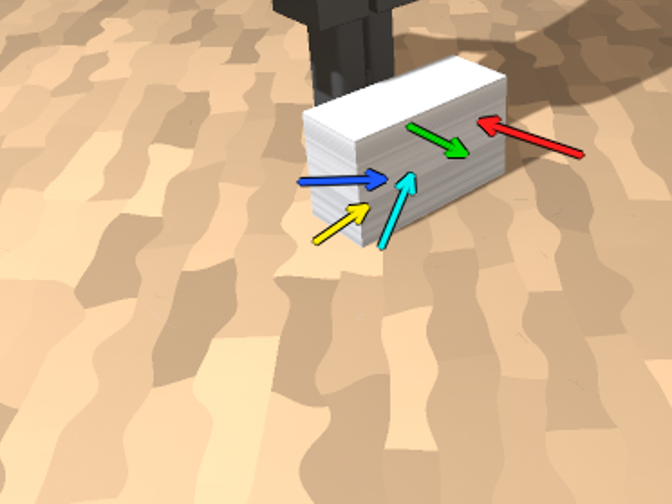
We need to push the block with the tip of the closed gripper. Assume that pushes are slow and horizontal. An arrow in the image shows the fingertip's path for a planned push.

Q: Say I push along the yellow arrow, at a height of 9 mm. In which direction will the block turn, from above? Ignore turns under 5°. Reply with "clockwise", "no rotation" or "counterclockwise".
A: no rotation

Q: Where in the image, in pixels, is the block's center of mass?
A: (410, 144)

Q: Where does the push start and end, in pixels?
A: From (316, 241) to (365, 207)
